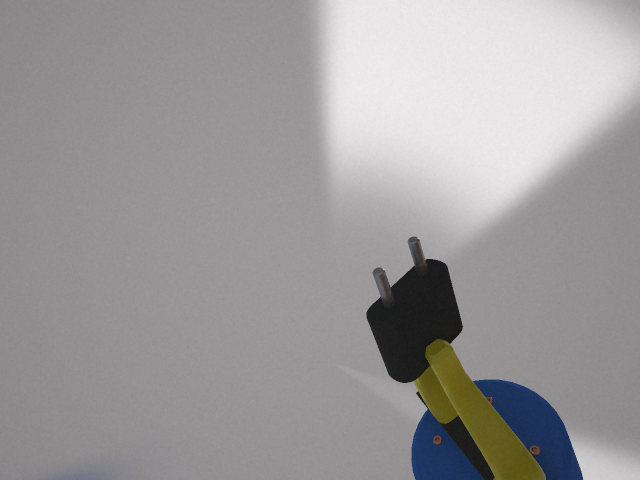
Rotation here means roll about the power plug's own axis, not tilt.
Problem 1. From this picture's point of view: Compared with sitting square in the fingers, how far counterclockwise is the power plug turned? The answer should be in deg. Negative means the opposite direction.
18
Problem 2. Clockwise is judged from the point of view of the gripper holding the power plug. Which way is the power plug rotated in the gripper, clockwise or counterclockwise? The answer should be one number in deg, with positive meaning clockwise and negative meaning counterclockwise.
18
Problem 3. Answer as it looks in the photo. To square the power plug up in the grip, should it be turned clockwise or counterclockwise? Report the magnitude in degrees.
Clockwise, 18°
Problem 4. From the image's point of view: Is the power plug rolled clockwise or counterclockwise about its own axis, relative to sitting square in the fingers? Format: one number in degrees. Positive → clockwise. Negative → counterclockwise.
-18
